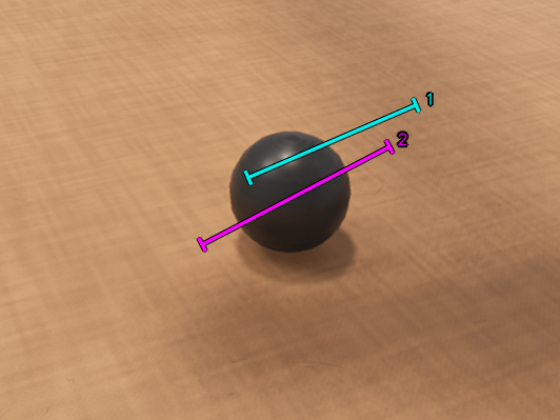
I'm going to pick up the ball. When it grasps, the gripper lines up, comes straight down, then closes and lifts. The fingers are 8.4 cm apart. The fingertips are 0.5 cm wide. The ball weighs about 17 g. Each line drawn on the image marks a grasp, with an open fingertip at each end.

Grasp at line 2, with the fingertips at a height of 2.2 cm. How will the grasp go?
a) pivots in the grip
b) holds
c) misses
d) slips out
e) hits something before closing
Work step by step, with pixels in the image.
Open fingertips: (202, 244) and (389, 146)
Way in: clear.
The fingers overlap it by 1.5 cm from their tips.
Width at the pads: 3.5 cm
Once gripped, the pads press on it about 15° from head-on.
Weight: about 17 g
Center of mass: (289, 191), 0.7 cm horizontally from the middle of where it's gripped
The pads can hold that.
Answer: b
